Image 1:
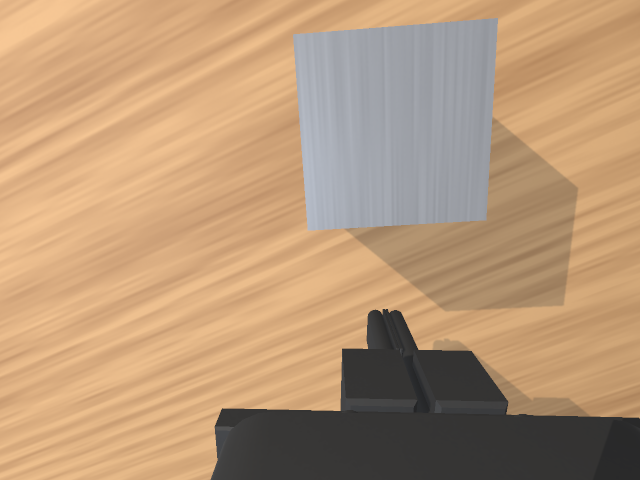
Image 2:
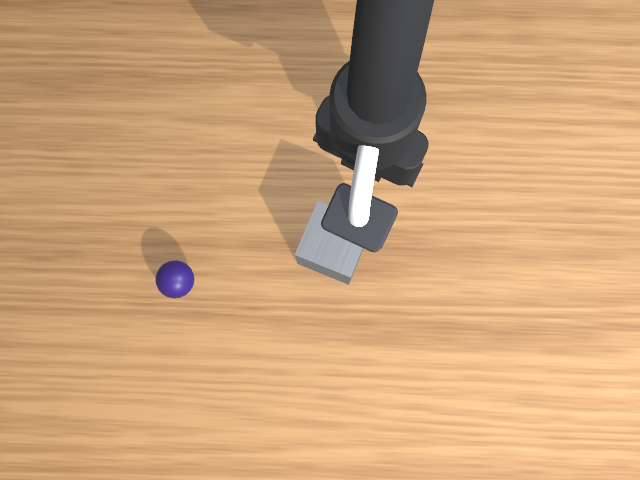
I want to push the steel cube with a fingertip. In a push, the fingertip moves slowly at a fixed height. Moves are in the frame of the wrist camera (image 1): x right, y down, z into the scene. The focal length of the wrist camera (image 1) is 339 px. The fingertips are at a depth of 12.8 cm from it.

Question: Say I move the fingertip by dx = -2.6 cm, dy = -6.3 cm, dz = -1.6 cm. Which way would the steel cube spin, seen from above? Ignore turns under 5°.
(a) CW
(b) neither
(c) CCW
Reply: a

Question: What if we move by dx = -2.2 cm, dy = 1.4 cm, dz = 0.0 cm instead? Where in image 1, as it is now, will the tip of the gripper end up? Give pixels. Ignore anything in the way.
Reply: [324, 365]

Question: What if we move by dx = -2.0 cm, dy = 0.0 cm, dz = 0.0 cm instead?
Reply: [331, 327]
